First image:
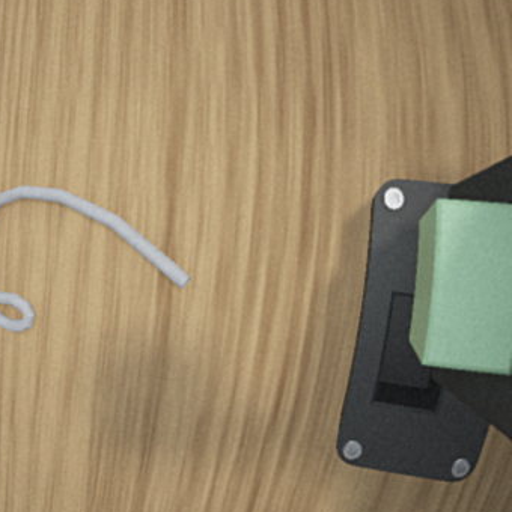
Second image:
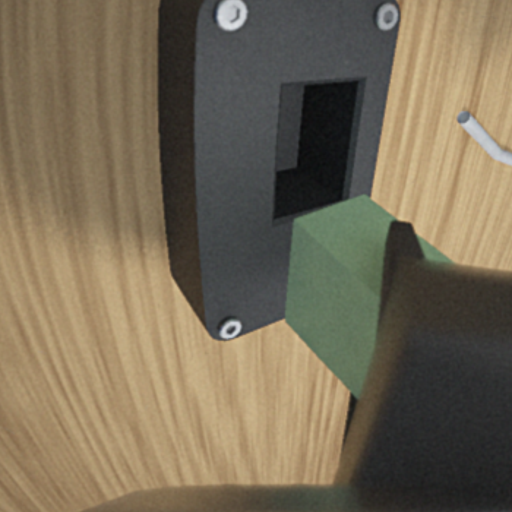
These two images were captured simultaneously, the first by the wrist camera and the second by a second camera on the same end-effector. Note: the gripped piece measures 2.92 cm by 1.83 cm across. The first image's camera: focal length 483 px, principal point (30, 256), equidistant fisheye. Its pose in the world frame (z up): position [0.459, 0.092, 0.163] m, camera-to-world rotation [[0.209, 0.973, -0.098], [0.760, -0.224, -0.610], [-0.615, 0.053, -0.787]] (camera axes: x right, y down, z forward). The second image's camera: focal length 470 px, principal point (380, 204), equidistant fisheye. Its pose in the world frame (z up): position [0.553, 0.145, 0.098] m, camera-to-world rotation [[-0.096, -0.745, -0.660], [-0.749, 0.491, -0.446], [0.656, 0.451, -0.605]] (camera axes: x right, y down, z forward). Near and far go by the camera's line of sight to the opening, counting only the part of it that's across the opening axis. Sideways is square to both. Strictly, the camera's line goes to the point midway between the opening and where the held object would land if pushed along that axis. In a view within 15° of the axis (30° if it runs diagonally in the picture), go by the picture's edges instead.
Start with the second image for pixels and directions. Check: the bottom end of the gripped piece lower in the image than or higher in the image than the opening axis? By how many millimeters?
18 mm lower

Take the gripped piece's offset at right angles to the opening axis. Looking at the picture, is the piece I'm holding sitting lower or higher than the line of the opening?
lower

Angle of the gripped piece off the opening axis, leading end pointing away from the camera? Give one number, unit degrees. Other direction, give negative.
-6

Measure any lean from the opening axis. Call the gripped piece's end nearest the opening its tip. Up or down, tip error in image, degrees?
Up 2°

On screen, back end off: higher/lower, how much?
Lower, 2°

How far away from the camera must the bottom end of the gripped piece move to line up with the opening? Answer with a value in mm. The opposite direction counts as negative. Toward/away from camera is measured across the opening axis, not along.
-11

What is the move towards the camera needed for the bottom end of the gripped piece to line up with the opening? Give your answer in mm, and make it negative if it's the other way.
11
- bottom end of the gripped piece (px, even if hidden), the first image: (448, 283)
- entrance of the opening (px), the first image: (417, 355)
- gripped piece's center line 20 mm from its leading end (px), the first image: (462, 284)
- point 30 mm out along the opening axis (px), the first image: (432, 389)
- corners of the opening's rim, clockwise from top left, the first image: (395, 295), (458, 303), (435, 412), (374, 402)
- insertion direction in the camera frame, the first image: [0.62, -0.05, 0.79]
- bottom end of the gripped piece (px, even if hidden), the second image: (320, 258)
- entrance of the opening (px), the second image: (318, 152)
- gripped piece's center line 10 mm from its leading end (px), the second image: (350, 285)
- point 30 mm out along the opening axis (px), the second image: (416, 217)
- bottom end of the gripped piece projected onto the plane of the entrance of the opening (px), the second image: (297, 237)
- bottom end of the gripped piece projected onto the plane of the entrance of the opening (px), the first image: (442, 279)
